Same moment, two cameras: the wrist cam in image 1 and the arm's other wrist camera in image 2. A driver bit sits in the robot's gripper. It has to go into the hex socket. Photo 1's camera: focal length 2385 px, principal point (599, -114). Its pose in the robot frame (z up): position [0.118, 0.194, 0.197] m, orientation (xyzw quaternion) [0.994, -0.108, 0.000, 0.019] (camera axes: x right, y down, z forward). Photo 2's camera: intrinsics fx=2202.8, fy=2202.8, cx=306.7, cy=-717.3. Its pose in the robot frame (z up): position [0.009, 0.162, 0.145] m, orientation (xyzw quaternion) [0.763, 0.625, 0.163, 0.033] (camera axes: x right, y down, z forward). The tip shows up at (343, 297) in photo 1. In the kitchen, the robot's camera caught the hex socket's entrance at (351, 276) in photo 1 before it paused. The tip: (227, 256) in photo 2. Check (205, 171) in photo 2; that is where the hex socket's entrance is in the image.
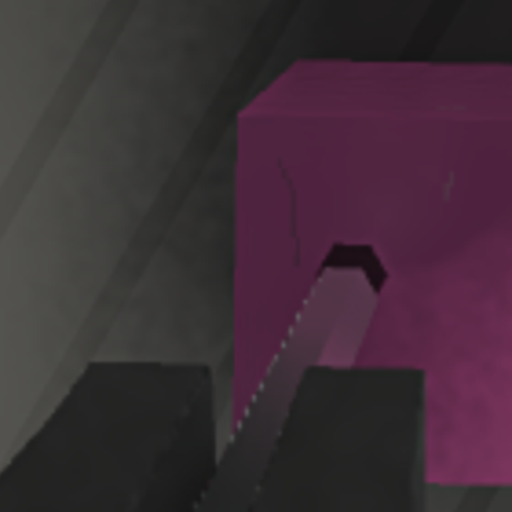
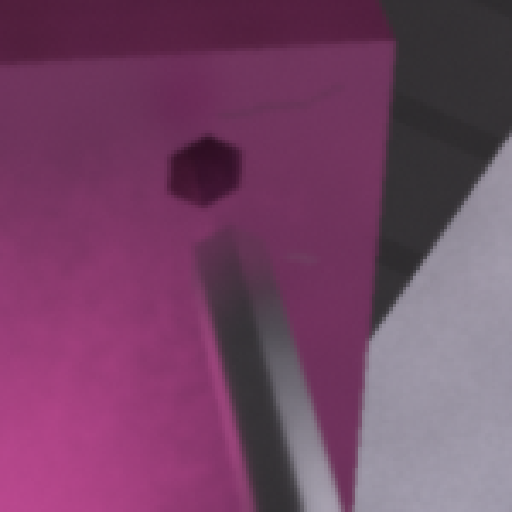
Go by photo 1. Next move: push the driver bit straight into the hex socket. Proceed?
Yes. It's lined up and straight, so guide it straight in.
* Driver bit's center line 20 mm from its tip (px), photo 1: (308, 372)
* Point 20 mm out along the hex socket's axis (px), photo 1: (318, 342)
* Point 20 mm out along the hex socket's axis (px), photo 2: (270, 423)
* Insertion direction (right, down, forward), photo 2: [-0.21, -0.25, 0.94]
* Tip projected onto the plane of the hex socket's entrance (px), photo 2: (205, 174)
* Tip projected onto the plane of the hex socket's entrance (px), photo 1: (354, 275)
